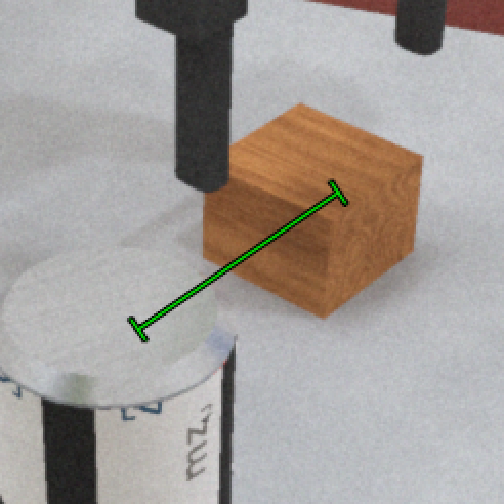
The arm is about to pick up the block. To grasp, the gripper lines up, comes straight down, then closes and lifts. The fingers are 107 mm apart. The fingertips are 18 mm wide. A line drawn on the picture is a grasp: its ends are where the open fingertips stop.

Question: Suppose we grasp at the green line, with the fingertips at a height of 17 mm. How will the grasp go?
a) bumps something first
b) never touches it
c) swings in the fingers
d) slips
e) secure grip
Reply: a
